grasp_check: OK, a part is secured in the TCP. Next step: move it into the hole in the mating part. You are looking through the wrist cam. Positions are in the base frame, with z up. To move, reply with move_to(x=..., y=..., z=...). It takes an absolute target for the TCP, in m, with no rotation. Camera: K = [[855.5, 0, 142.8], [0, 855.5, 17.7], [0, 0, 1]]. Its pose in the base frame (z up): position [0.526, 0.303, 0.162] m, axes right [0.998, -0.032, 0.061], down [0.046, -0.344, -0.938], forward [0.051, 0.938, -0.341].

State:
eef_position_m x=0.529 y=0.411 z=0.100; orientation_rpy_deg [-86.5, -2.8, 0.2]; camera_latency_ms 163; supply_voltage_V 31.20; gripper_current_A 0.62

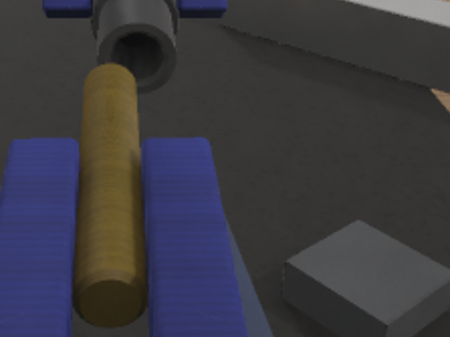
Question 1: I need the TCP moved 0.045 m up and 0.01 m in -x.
move_to(x=0.519, y=0.411, z=0.145)
